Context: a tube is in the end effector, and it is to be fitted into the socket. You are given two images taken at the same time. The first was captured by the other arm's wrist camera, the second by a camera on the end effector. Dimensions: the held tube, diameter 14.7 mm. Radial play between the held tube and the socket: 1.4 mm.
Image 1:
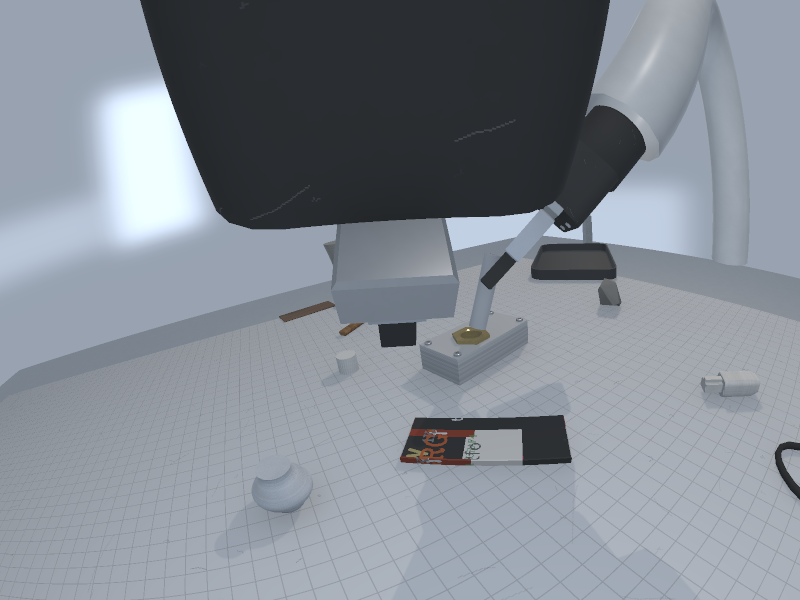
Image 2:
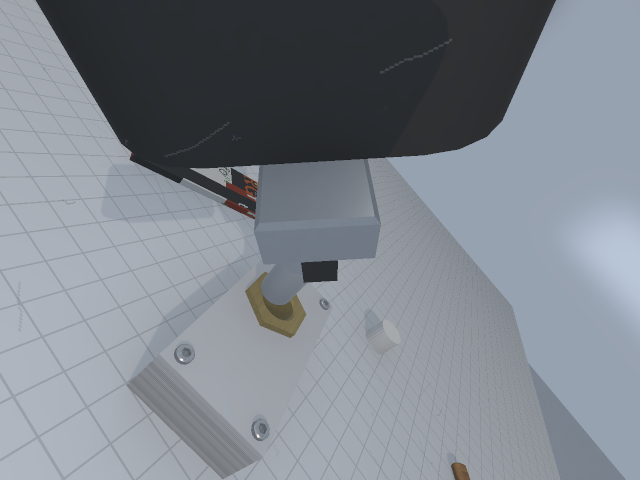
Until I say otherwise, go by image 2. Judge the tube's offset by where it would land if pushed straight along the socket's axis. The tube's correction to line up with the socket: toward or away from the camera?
Away
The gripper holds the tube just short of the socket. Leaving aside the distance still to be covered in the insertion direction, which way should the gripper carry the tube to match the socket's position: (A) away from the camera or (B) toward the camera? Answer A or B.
A
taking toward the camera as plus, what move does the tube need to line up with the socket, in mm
-4.0 mm
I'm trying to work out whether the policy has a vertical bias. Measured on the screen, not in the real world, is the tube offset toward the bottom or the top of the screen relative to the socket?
Top
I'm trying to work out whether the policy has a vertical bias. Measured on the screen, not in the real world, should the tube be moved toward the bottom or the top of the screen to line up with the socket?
Bottom
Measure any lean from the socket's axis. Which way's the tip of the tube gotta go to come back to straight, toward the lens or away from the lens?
Toward
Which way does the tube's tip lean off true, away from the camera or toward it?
Away
